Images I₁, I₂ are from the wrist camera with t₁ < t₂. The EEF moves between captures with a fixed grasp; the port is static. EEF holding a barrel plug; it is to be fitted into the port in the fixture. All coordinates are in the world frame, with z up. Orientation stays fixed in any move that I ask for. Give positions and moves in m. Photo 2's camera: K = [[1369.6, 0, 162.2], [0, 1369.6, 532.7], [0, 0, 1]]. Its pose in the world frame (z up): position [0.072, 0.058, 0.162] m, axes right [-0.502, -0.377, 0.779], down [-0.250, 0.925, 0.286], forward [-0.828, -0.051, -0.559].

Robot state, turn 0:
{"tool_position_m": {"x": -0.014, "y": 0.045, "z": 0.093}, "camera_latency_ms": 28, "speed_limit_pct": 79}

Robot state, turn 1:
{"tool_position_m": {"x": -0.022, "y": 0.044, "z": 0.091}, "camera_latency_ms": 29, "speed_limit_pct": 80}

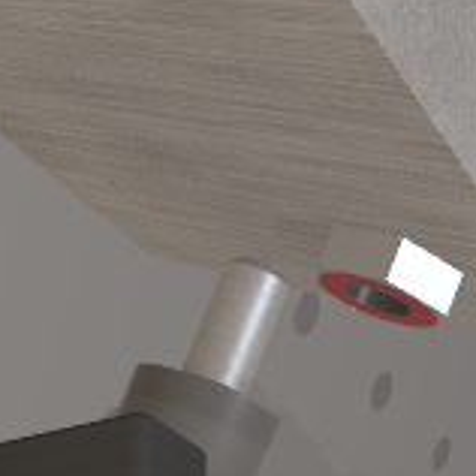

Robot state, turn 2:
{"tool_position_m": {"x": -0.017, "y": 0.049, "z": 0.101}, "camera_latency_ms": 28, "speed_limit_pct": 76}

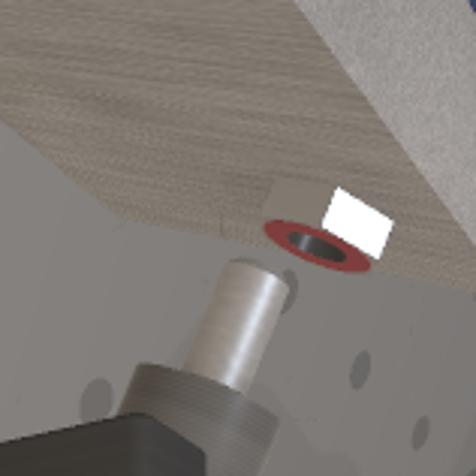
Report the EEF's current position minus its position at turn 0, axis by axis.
{"x": -0.003, "y": 0.004, "z": 0.008}
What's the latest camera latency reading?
28 ms
